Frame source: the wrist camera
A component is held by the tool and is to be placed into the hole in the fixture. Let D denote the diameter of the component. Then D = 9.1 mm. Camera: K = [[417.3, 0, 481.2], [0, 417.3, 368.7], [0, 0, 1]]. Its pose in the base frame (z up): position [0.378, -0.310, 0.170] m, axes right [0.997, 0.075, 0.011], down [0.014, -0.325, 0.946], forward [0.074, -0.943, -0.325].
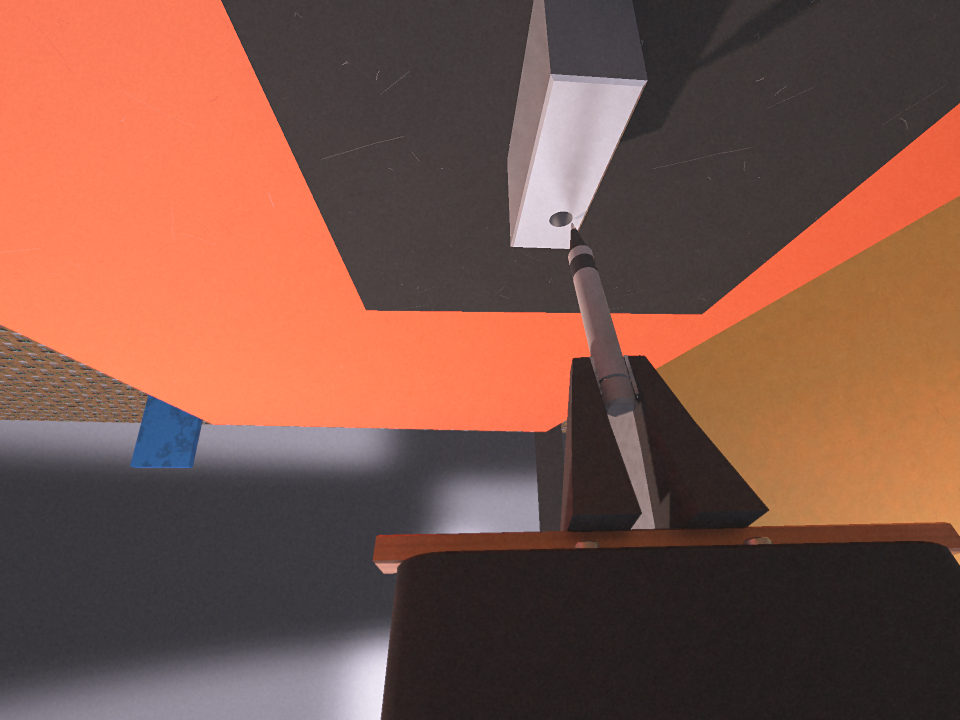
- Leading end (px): (571, 223)
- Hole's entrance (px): (560, 219)
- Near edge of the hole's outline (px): (560, 211)
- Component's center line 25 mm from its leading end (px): (581, 260)
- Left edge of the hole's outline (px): (549, 221)
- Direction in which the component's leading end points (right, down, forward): [-0.01, -0.77, 0.63]
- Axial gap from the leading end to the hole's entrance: 0.21 cm
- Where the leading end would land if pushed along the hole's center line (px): (571, 219)
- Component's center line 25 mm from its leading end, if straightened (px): (577, 276)
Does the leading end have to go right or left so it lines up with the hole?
Left
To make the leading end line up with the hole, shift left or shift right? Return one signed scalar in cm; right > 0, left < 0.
-0.42
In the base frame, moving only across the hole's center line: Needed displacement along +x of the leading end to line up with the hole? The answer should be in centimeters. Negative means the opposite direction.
-0.45
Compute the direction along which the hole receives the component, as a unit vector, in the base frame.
[0.00, 0.00, -1.00]
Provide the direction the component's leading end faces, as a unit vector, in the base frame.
[0.03, -0.35, -0.94]
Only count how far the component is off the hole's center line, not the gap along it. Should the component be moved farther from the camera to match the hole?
No
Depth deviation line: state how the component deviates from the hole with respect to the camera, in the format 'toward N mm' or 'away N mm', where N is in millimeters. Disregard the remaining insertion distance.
away 1.4 mm
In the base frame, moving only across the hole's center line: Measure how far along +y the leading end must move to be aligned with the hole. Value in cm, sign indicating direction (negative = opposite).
0.00
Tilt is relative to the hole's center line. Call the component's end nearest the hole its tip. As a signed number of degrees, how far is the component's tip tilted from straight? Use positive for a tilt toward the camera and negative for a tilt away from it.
-20°
